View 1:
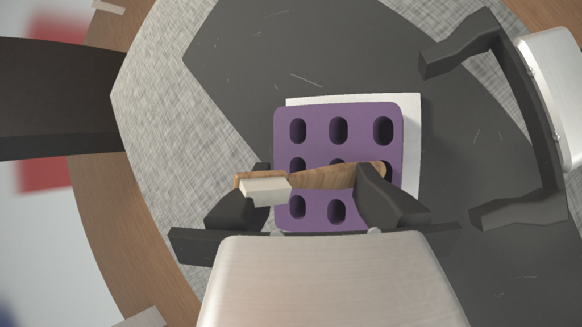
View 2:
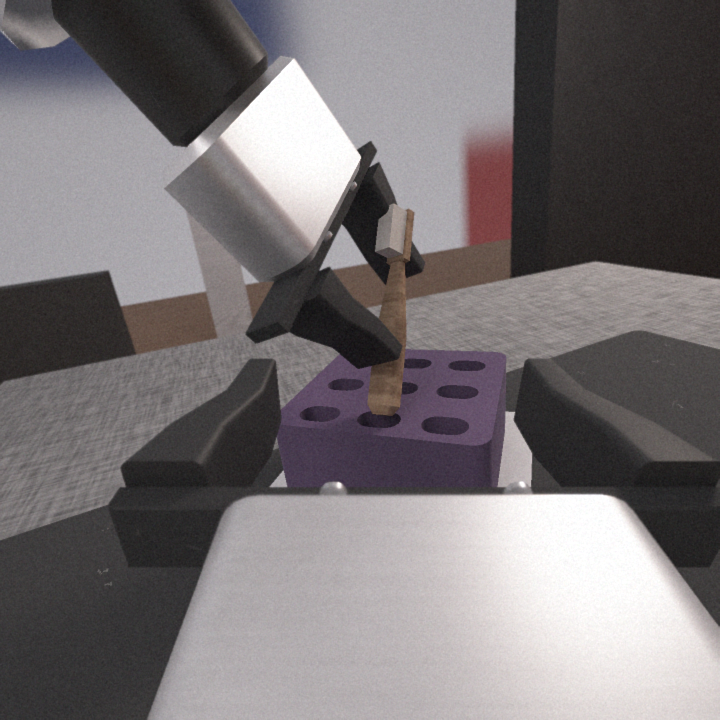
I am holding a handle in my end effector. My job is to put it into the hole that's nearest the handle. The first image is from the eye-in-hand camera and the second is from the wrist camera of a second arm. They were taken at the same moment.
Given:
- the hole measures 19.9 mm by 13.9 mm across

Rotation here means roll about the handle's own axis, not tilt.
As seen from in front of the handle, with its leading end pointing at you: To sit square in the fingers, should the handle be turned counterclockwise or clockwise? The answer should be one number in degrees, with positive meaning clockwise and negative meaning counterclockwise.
27.1

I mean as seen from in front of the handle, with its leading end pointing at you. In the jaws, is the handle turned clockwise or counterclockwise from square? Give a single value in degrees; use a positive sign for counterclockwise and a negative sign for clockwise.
27.1
